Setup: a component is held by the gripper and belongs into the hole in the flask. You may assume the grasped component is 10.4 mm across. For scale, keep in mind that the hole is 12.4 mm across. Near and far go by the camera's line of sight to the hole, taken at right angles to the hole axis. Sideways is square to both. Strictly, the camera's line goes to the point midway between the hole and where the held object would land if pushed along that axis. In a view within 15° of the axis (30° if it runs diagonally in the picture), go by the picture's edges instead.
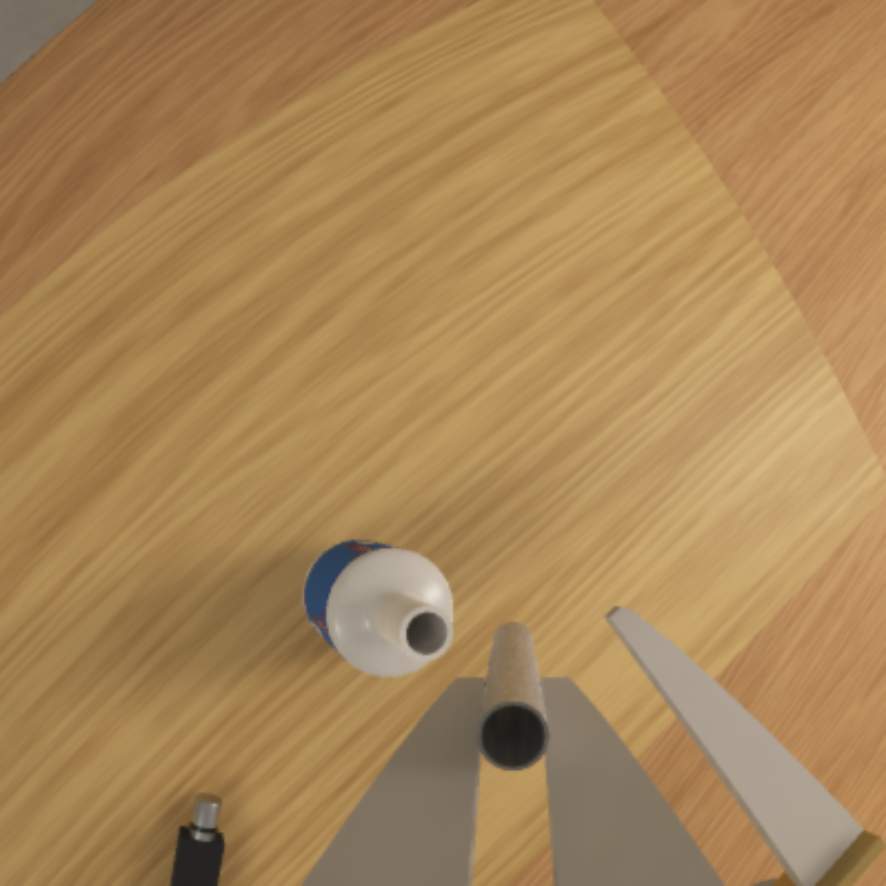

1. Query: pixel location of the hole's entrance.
(426, 633)

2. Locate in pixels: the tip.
(512, 641)

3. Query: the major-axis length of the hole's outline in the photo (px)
43 px

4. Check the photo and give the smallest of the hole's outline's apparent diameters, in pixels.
40 px

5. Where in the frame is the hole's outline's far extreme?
(444, 642)

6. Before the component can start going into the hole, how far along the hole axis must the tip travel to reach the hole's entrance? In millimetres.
28 mm

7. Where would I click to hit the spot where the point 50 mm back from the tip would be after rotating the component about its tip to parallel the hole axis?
(607, 684)

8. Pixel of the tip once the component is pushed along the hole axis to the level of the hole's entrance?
(475, 624)

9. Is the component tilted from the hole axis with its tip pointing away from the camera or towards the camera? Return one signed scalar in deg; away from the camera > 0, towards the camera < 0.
22

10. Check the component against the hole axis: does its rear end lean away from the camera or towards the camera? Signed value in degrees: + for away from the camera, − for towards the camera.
-22

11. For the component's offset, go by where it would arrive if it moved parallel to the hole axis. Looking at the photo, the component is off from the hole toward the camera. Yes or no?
No

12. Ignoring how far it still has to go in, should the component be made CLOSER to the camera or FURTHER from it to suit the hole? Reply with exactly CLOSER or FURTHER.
CLOSER

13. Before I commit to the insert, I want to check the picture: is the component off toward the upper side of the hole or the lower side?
It's off toward the upper side in the picture.

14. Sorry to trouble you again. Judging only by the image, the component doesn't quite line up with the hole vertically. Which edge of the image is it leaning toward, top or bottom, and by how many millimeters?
Top, 9 mm
